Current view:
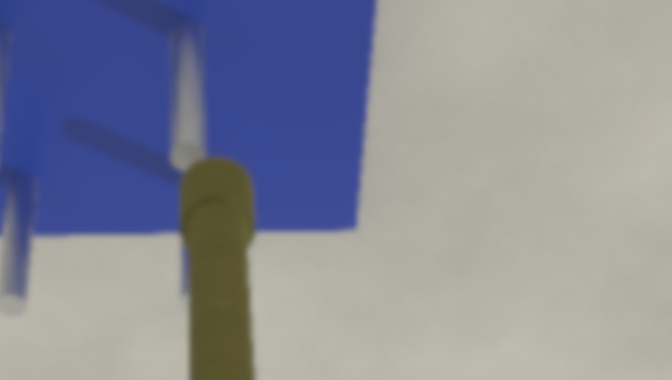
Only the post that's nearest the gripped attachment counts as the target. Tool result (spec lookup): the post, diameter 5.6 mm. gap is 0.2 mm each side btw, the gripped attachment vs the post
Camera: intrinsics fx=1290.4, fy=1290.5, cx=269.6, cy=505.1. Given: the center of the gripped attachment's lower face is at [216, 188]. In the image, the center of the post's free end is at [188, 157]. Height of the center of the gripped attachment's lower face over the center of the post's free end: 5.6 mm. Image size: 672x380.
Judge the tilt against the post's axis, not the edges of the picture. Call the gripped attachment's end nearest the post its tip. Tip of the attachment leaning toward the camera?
No
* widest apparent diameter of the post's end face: 35 px
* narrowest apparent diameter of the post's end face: 28 px
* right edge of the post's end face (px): [206, 157]
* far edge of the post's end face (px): [188, 171]
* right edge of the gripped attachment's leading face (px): [253, 188]
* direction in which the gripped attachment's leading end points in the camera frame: [-0.05, -0.72, 0.70]
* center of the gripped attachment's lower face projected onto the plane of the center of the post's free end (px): [215, 163]
